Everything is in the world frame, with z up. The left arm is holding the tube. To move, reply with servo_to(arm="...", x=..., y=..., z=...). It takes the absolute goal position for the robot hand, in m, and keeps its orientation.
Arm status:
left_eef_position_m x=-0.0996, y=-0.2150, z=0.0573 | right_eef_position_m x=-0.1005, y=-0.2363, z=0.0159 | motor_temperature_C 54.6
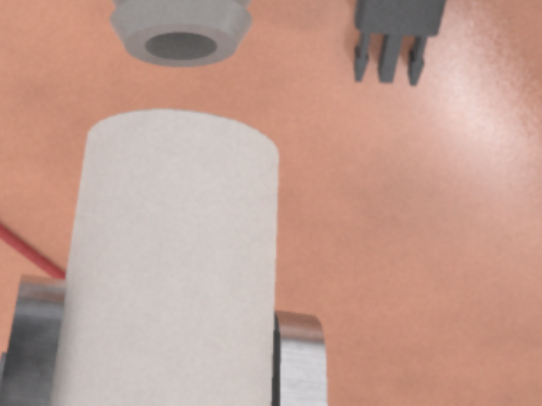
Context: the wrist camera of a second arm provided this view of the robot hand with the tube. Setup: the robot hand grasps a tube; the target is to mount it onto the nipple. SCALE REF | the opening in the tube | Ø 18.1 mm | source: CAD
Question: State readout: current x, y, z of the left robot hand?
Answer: x=-0.0996, y=-0.2150, z=0.0573
